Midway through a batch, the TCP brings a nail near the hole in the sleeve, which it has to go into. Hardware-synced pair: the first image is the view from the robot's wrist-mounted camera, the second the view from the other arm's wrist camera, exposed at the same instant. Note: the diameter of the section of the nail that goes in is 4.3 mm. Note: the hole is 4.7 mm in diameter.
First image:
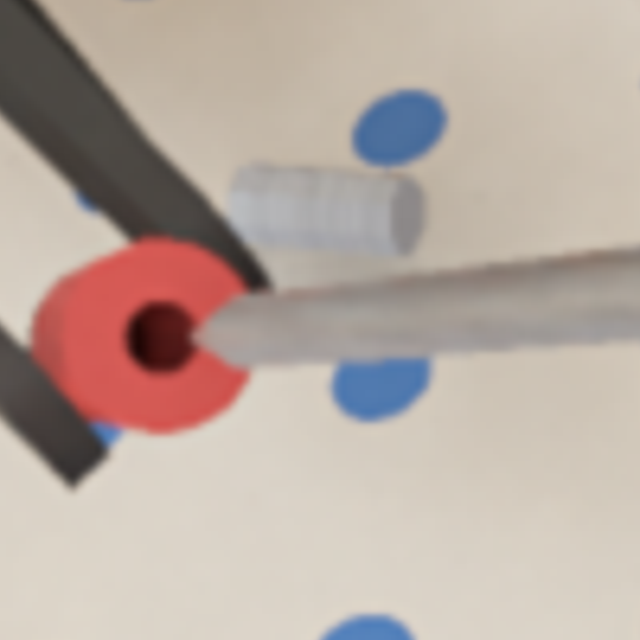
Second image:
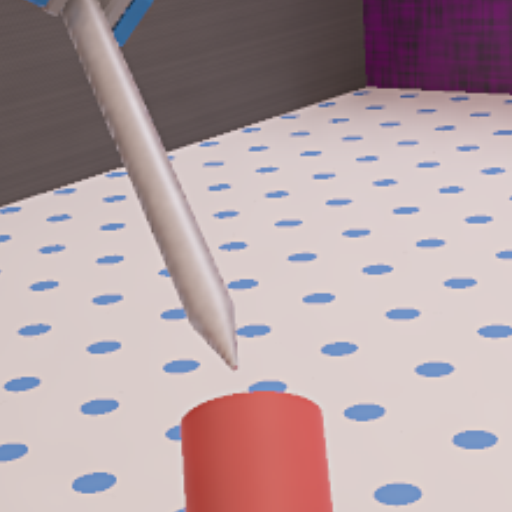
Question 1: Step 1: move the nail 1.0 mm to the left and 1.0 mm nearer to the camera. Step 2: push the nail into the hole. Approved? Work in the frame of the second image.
No. That move goes the wrong way. Tilt the nail's rear end 15 degrees to the right and 11 degrees nearer to the camera, pivoting on its tip. Move the nail 1.0 mm to the right and 1.0 mm nearer to the camera. Then guide it straight in.
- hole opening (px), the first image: (161, 337)
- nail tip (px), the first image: (196, 337)
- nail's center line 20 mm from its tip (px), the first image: (366, 320)
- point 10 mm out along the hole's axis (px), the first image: (182, 335)
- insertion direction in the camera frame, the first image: [-0.31, -0.05, 0.95]
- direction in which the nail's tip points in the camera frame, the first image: [-0.60, -0.01, 0.80]
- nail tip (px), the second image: (235, 368)
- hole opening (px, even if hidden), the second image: (251, 421)
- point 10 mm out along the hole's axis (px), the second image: (242, 316)
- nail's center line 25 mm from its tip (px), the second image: (152, 176)
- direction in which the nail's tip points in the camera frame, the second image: [0.32, 0.78, -0.54]
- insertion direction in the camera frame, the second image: [0.07, 0.92, -0.38]
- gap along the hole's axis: 5.6 mm
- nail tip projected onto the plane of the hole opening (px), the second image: (239, 427)
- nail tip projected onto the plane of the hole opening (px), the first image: (184, 338)
